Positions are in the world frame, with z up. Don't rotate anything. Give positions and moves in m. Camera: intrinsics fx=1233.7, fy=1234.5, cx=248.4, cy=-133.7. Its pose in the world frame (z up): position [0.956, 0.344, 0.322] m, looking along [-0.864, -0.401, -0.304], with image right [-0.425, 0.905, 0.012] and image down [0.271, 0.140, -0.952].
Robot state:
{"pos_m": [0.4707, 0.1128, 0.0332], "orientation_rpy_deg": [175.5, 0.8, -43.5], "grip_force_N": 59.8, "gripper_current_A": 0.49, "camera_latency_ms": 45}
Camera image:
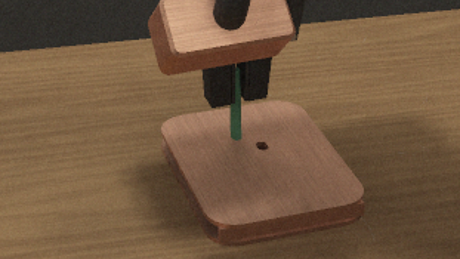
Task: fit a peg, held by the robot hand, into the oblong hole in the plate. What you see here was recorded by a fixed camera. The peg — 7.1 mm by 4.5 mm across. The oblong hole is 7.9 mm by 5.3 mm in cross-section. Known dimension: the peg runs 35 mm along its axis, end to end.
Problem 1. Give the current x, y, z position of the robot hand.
[0.4707, 0.1128, 0.0332]
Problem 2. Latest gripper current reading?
0.49 A
